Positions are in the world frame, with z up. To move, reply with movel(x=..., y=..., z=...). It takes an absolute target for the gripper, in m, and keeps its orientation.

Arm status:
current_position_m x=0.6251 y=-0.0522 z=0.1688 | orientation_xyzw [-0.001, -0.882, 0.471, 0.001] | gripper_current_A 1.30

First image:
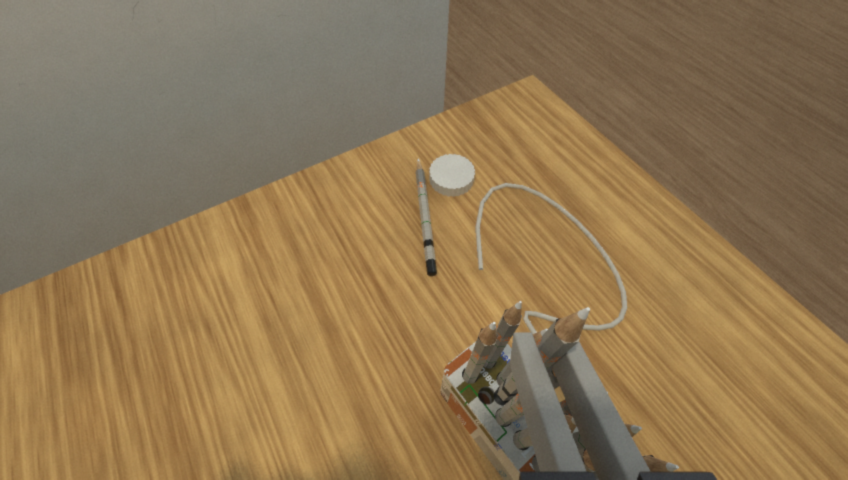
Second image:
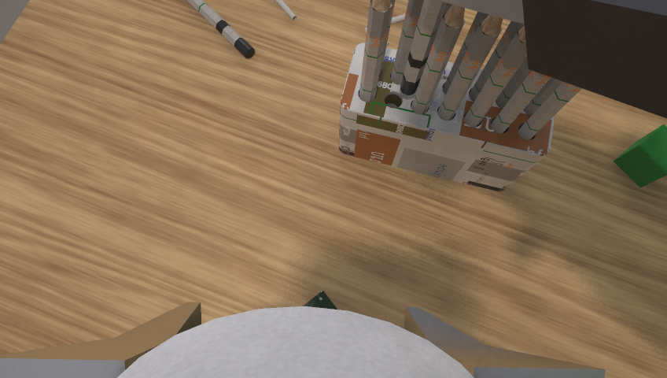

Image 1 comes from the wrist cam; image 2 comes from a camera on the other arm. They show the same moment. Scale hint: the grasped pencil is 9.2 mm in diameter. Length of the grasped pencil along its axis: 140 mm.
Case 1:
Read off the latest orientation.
[-0.001, -0.882, 0.471, 0.001]

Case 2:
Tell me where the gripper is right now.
x=0.6251 y=-0.0522 z=0.1688
